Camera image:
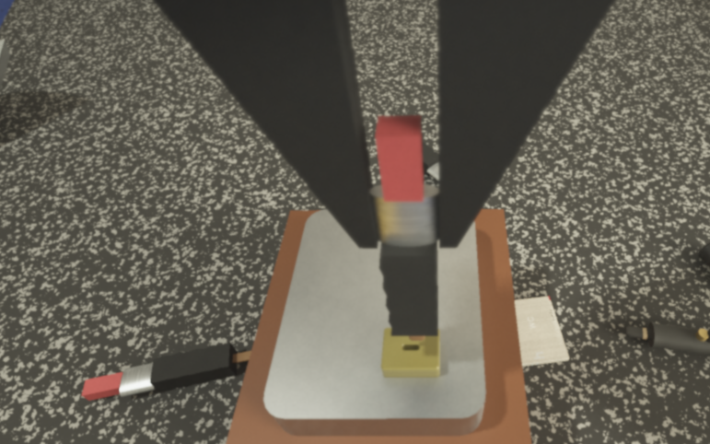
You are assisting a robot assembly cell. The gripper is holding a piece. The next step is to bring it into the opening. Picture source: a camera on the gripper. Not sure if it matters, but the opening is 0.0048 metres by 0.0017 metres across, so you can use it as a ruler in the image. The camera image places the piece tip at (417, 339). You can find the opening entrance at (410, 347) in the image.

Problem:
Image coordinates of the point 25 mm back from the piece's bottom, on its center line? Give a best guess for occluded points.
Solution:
(412, 286)
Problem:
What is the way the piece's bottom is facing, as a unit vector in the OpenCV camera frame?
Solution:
[0.01, 0.65, 0.76]
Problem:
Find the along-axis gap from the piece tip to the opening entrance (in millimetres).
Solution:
4.0
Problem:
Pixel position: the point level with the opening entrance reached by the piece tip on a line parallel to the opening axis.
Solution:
(417, 346)
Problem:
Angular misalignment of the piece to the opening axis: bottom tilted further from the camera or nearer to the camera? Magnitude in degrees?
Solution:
1° nearer
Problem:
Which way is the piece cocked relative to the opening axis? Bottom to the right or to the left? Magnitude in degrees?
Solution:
0°
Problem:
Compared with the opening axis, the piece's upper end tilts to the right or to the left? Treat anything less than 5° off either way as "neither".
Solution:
neither
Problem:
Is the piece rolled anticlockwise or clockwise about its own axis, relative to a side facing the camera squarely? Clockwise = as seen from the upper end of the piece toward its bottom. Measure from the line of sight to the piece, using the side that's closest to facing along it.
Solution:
Clockwise
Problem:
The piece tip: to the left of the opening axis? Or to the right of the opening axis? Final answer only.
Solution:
Right
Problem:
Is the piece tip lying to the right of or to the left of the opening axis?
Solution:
Right
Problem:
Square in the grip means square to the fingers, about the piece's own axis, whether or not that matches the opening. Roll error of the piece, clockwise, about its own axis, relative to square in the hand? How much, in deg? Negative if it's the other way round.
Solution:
0
